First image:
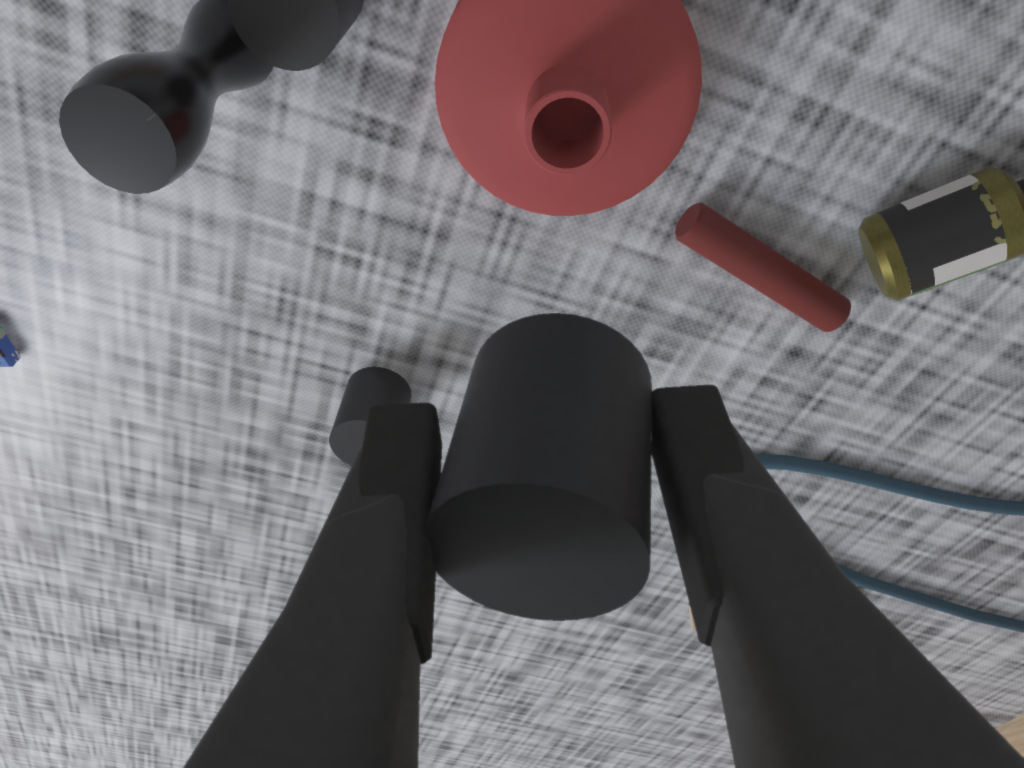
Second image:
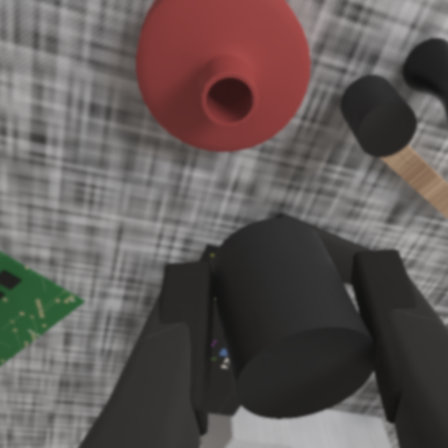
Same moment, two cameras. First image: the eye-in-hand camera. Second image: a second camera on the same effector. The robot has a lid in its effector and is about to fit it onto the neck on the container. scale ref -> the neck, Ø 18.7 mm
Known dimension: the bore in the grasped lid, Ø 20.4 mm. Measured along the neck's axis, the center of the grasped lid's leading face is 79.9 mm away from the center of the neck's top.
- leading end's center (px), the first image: (561, 384)
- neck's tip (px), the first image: (567, 134)
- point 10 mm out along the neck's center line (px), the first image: (567, 153)
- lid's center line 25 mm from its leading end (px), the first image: (536, 544)
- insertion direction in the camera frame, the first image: [0.05, -0.66, 0.75]
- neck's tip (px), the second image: (229, 100)
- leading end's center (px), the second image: (267, 264)
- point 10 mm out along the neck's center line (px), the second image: (232, 114)
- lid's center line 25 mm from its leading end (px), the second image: (304, 367)
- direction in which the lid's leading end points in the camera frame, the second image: [-0.23, -0.63, 0.74]
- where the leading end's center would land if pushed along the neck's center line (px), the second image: (234, 98)
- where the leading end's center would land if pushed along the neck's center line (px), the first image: (560, 137)
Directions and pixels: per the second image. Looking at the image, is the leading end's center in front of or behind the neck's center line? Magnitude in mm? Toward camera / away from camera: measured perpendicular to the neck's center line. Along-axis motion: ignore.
0 mm
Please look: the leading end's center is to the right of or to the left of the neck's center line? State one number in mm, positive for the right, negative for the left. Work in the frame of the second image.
2
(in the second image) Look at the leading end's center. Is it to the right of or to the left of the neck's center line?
right
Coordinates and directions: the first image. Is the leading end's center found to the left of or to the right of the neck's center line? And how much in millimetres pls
left, 2 mm
